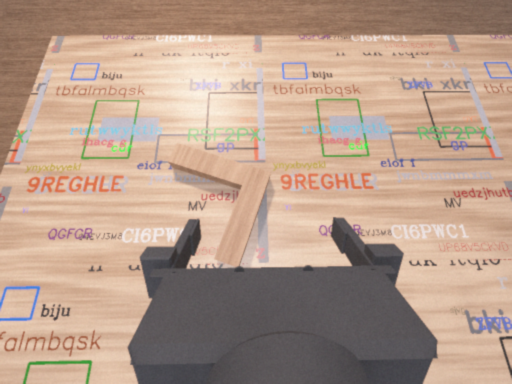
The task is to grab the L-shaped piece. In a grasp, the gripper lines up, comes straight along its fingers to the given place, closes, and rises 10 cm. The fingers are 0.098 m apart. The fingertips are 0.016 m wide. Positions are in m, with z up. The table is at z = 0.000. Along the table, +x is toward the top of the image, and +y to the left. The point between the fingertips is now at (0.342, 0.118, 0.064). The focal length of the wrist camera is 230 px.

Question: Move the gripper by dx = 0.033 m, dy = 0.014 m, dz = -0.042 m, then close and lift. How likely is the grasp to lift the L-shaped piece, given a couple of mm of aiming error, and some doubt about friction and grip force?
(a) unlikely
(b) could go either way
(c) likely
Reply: b

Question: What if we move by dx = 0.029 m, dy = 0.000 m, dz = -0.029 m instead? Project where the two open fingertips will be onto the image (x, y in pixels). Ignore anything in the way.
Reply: (210, 201) and (317, 200)

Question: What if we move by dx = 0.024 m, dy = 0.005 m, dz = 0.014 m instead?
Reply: (192, 191) and (327, 189)
